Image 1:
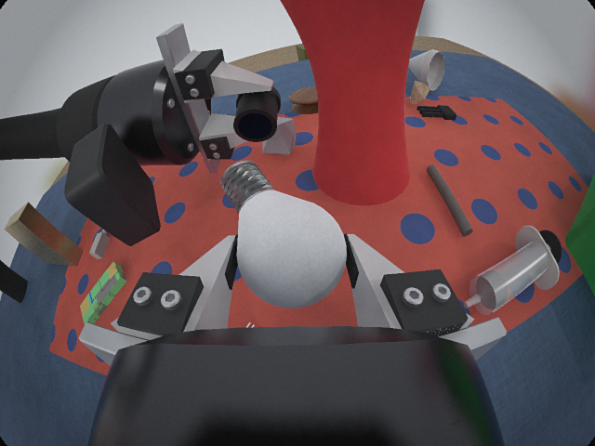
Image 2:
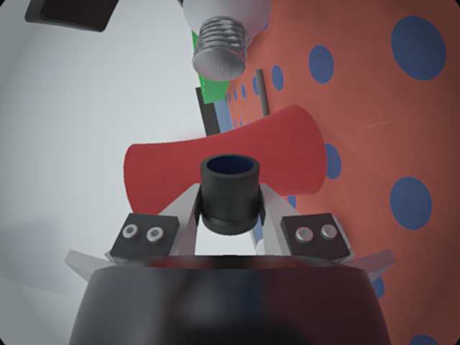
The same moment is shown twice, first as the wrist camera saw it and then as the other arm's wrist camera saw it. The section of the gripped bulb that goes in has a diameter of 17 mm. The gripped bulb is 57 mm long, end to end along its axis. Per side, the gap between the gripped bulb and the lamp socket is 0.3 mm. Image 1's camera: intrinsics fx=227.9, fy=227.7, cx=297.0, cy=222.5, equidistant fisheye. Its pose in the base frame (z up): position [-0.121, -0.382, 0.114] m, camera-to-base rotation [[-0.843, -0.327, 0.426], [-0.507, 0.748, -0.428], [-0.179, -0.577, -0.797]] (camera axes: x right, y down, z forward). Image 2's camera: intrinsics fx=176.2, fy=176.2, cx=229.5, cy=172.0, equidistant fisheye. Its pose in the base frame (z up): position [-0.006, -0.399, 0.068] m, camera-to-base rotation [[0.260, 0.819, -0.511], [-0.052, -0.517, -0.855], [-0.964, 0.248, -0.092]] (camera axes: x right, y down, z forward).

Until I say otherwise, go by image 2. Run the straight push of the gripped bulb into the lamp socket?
No. Tilt the gripped bulb's tail end 4° to the left and 32° toward the viewer, pivoting on its leading end. Shift the gripped bulb 3.5 mm to the right and 3.6 mm away from the viewer. Then push it straight in.
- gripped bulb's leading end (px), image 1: [238, 174]
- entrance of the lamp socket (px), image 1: [255, 126]
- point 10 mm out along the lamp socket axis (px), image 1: [253, 139]
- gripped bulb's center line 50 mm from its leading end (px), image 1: [310, 280]
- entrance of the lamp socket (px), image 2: [229, 163]
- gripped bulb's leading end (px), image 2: [218, 67]
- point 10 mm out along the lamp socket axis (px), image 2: [229, 137]
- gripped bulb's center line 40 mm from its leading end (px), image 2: [227, 4]
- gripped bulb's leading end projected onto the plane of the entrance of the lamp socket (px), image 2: [220, 168]
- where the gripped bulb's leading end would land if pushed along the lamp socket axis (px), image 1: [246, 122]
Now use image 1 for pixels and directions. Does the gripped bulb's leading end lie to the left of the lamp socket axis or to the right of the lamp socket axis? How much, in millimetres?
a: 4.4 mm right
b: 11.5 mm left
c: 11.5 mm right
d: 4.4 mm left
d
